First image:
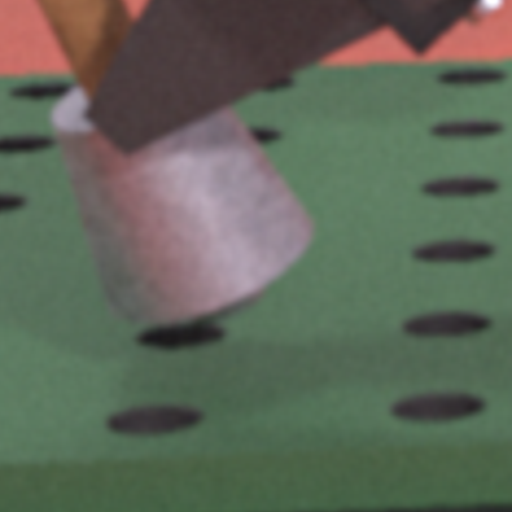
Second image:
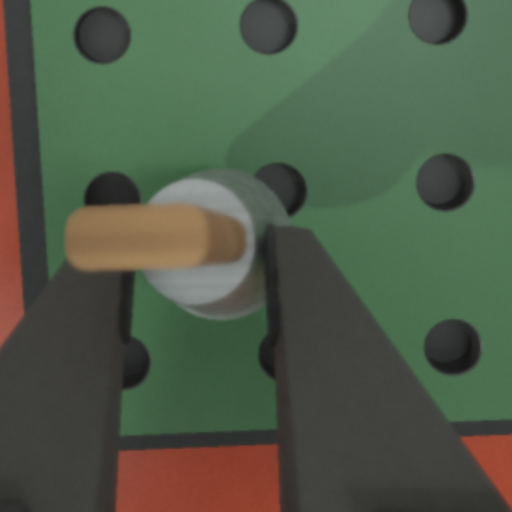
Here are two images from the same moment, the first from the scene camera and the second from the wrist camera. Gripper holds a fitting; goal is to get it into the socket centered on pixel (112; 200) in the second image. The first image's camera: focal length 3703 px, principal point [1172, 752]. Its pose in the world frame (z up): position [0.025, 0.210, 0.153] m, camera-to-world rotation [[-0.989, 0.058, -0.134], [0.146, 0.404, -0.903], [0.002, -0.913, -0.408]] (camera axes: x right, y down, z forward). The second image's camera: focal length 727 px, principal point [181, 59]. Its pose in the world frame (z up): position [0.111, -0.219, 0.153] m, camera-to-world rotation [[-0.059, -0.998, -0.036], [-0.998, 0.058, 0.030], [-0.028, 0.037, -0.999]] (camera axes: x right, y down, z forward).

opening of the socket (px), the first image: [154, 419]
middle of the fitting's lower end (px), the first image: [227, 301]
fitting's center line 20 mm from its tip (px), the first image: [156, 153]
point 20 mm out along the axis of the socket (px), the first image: [134, 248]
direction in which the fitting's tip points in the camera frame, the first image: [0.26, 0.78, 0.57]
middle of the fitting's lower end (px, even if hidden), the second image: [224, 242]
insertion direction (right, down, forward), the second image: [0.03, -0.04, 1.00]
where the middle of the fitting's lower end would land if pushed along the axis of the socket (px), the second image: [223, 231]
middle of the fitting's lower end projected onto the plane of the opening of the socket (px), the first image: [234, 360]

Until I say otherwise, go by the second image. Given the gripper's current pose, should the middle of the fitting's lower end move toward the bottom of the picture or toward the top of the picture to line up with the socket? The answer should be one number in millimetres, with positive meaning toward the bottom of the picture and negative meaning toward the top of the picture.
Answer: -6

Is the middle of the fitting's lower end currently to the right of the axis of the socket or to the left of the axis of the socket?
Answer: right

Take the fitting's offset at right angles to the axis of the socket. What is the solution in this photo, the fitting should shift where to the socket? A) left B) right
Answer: A

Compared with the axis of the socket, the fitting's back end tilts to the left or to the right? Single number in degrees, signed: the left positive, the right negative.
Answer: 11

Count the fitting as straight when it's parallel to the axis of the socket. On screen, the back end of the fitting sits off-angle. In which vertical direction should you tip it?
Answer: Down

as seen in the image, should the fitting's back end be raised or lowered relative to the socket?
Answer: it should be lowered.
